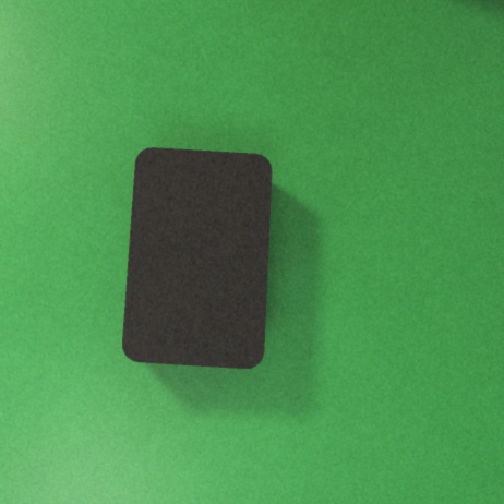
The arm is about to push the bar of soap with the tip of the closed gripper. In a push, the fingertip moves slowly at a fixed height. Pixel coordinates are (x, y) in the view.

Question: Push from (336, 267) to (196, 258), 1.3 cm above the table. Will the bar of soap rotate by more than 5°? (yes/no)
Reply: no
